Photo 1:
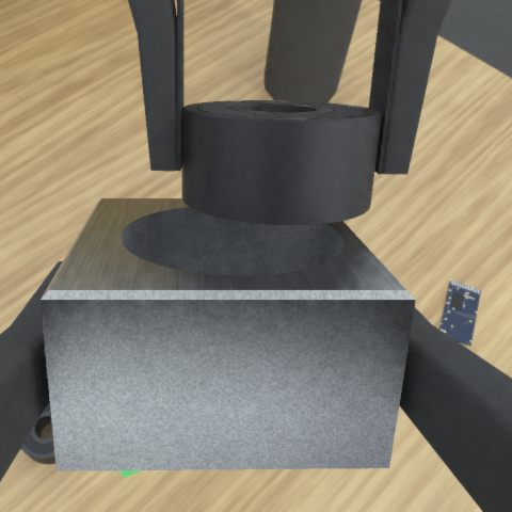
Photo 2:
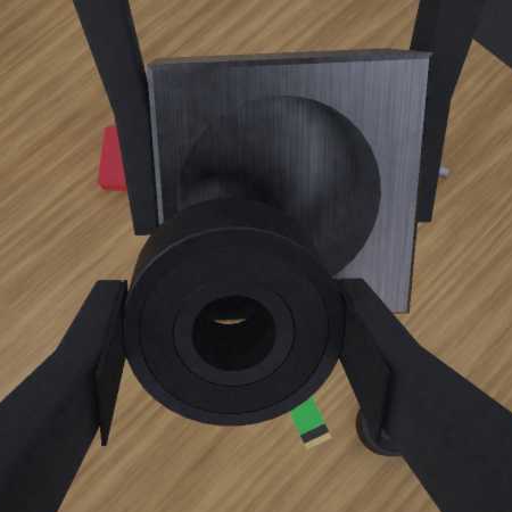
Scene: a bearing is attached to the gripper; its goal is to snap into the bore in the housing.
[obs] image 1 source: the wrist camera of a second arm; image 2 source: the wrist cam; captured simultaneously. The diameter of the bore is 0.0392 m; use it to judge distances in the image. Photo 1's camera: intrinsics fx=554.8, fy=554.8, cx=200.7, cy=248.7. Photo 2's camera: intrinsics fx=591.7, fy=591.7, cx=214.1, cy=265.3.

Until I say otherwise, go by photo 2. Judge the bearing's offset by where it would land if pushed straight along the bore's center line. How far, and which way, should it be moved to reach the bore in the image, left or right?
13.9 mm right
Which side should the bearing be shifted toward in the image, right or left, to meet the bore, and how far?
Right, 13.9 mm
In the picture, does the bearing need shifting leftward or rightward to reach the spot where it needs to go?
It needs shifting rightward.
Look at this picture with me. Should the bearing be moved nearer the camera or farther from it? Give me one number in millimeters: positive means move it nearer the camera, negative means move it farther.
+14.7 mm
